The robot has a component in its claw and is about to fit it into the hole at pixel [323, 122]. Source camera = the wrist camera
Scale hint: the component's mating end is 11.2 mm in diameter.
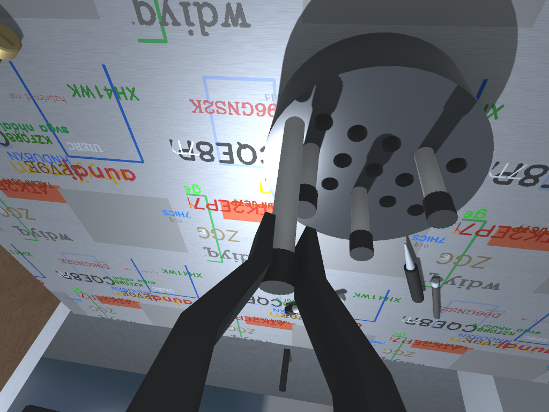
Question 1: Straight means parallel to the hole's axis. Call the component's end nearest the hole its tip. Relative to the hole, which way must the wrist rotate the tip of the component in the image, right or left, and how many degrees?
Right, 3 degrees

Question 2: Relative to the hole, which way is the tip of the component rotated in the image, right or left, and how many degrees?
Left, 3 degrees

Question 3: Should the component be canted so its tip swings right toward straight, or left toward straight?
Right

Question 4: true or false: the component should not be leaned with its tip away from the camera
false

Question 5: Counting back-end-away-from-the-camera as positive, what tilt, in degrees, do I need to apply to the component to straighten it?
-8 degrees

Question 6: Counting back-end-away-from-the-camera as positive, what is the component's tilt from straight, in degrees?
8 degrees

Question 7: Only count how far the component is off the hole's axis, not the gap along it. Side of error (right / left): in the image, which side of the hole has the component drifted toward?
Left

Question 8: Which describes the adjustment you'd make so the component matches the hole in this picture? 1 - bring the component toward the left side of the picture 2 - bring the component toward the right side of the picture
2

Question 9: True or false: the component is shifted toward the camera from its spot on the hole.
True

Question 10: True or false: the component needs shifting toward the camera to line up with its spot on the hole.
False
